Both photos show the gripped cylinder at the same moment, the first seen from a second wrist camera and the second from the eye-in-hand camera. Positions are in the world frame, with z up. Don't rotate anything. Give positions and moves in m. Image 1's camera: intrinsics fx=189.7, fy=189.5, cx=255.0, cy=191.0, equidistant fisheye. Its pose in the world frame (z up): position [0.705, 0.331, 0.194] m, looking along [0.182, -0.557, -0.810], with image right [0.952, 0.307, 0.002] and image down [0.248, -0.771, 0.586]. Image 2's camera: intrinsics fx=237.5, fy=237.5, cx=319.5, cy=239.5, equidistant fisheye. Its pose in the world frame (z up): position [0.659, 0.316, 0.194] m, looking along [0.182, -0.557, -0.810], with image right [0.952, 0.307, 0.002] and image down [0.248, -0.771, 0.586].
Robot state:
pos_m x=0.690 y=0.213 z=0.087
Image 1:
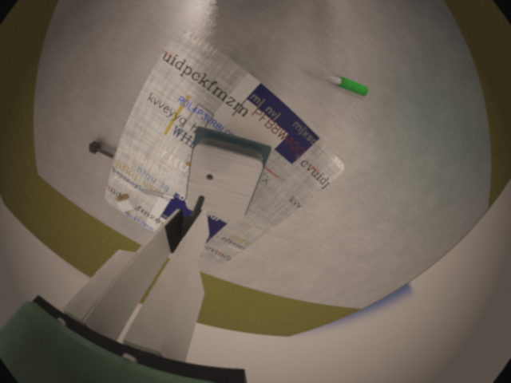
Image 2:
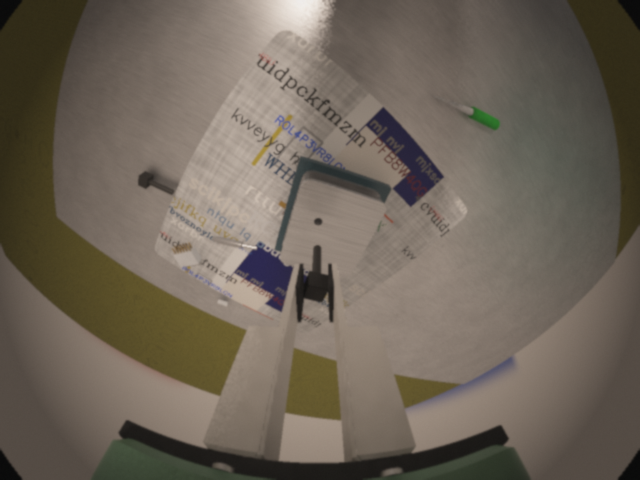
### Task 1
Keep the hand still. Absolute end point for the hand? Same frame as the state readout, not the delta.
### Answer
x=0.690 y=0.213 z=0.087
